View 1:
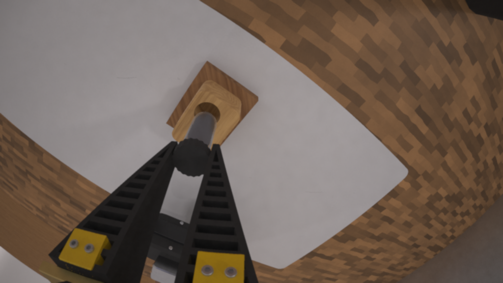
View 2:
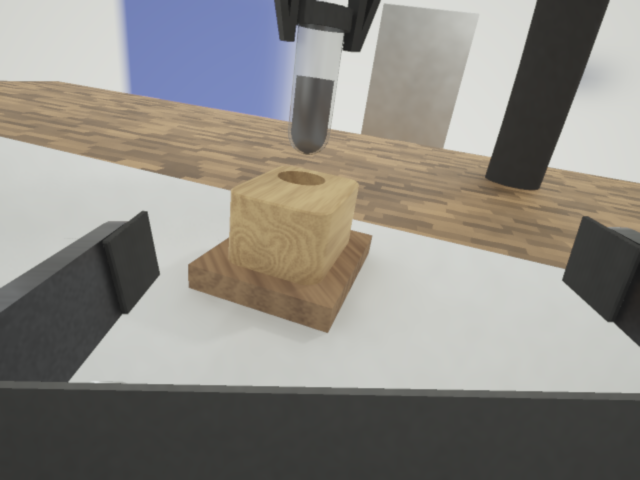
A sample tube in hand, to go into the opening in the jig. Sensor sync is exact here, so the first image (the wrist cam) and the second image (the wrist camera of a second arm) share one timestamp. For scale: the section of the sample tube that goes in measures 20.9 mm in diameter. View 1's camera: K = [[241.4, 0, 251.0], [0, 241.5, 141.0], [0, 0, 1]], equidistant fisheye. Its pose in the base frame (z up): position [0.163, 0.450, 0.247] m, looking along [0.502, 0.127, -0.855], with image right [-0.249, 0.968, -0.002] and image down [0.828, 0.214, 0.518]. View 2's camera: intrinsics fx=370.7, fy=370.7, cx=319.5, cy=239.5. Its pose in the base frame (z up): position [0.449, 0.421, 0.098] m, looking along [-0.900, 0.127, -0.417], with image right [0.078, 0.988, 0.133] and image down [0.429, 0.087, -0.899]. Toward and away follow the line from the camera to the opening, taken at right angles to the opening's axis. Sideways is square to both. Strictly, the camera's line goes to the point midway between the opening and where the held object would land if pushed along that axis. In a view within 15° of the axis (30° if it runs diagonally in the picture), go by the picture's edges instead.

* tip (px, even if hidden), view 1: (206, 118)
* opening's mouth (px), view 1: (207, 114)
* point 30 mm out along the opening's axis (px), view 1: (201, 130)
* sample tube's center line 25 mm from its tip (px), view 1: (201, 132)
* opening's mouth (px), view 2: (301, 177)
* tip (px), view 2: (306, 154)
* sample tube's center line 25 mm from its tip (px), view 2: (312, 101)
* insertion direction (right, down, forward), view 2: [-0.13, 0.90, 0.42]
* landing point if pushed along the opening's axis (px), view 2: (303, 177)
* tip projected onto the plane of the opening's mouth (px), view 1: (208, 113)
